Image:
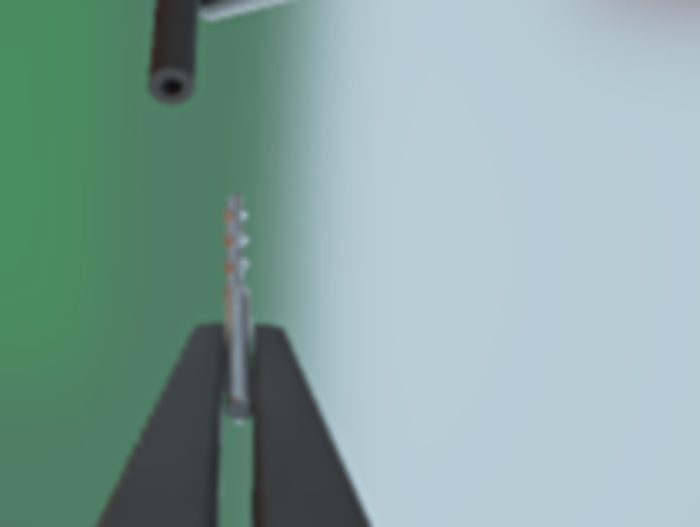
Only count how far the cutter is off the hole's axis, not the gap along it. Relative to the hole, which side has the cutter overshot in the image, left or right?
Right
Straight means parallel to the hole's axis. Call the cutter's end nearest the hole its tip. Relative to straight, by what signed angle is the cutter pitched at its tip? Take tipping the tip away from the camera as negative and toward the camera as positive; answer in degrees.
-22°
